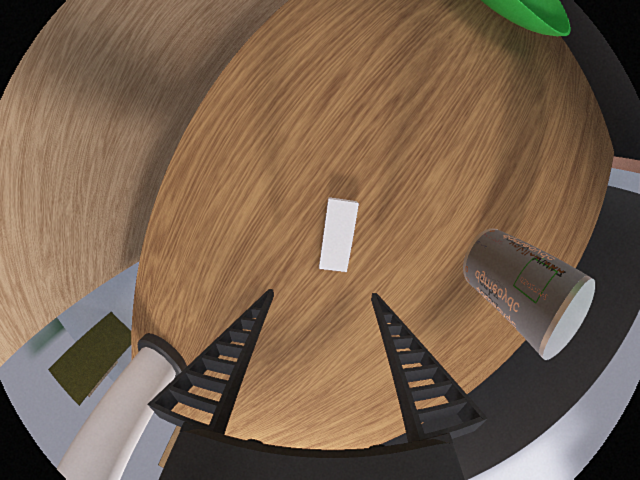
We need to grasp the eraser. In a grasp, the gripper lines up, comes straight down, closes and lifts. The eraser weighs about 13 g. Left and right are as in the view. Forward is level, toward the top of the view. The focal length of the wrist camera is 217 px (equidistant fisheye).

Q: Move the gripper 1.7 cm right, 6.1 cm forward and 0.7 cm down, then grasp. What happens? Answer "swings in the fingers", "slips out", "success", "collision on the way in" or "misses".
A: misses
